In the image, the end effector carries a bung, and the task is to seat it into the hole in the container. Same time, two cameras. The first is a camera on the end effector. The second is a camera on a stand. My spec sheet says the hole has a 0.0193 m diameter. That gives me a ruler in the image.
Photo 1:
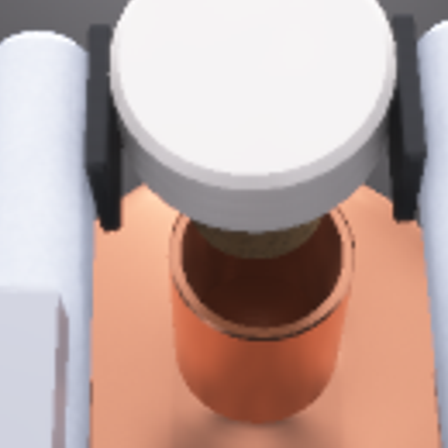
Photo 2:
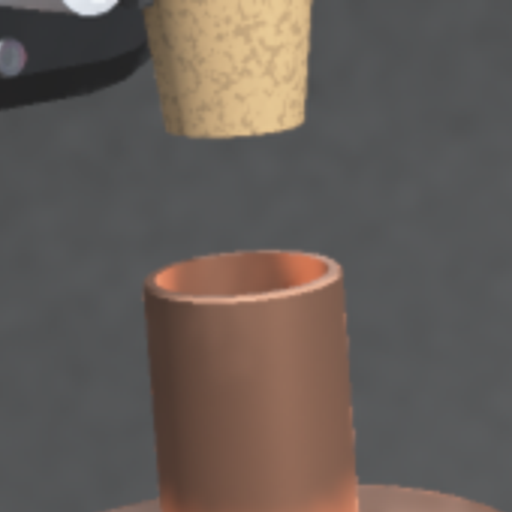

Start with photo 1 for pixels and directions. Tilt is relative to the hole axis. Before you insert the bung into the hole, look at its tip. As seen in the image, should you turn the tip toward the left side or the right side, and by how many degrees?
The left side, 2.0 degrees

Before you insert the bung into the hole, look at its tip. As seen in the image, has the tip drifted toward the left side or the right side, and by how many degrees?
The right side, 2.0 degrees

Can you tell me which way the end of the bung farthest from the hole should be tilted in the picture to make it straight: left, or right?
Right

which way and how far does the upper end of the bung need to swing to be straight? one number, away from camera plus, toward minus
+2.0°

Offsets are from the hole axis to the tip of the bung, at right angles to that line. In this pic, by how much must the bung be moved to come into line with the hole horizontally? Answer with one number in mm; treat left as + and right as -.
-1 mm

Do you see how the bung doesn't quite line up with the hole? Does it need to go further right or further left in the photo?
It needs to go further right.

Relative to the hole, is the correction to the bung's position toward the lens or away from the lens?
Away from the lens

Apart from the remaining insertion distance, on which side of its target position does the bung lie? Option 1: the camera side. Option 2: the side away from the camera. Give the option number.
1
